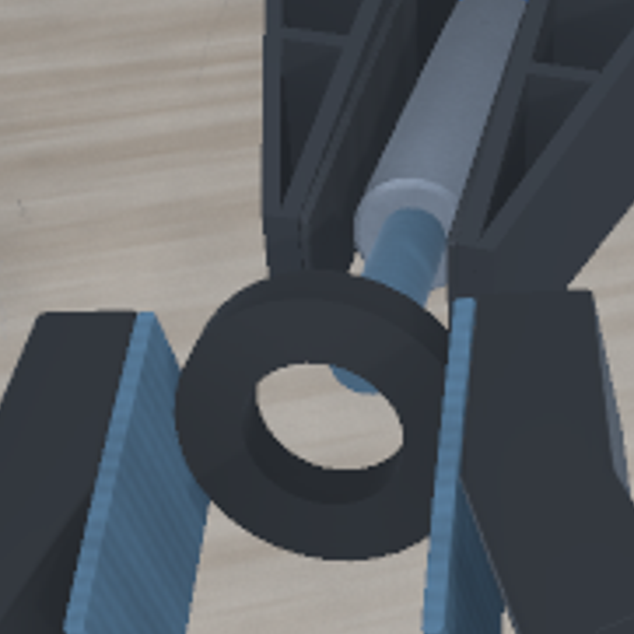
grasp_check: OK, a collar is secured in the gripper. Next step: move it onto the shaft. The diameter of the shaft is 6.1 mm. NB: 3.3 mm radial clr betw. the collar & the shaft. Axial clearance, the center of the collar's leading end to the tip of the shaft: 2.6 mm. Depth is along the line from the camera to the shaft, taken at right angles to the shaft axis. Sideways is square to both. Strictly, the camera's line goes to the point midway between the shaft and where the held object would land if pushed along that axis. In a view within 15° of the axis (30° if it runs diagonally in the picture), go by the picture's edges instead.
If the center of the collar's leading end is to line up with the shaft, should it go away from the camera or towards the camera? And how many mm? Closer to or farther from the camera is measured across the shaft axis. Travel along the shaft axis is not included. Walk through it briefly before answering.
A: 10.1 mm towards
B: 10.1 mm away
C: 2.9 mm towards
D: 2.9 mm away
Leading end at (334, 401), shaft at (365, 361)
Gap along the axis ≈ 2.6 mm
Pushed straight on, it lands at (341, 385)
Its miss has a component of 30.5 px away from the camera
Scale that way ≈ 10.45 px/mm
Offset = 30.5 / 10.45 = 2.9 mm
So: C
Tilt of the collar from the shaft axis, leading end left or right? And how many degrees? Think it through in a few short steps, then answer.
Leading end at (334, 401)
10 mm back along its center line: (308, 470)
If it were straight, that would be at (308, 470)
The difference has a component of 0.7 px right
At about 13.41 px/mm, that's 0.7 / 13.41 = 0.1 mm
Its rear end leans asin(0.1 / 10) = 1° that way, so its leading end points left
So: Left, 1 deg
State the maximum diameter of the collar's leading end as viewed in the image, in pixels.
299 px
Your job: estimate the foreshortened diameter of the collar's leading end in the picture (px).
247 px
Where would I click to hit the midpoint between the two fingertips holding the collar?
(329, 377)
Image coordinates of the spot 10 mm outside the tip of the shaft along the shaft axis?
(340, 427)
